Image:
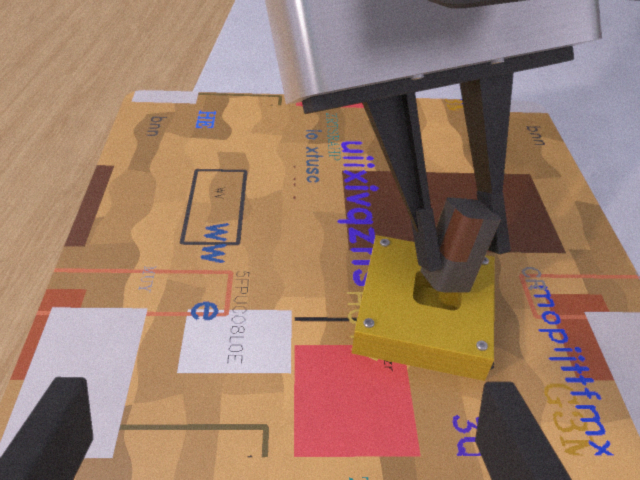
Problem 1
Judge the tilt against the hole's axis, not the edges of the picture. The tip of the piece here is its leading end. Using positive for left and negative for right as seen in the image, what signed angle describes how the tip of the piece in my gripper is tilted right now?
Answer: 5°
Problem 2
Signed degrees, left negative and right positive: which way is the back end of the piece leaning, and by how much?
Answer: +5°
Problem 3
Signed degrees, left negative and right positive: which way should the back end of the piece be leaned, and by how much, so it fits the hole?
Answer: -5°
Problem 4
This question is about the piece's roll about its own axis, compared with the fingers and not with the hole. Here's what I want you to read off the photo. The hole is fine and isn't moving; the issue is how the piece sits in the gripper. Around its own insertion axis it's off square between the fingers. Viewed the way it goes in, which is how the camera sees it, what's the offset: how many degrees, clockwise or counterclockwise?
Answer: 3 degrees counterclockwise
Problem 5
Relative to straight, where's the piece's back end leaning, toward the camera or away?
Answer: It's leaning away from the camera.
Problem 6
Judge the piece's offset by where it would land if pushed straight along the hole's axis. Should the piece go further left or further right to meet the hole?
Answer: left
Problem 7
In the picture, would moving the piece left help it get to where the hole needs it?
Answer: Yes
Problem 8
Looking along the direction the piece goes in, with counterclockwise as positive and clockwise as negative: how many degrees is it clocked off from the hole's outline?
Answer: 28°
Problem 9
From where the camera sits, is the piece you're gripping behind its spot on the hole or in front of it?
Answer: Behind
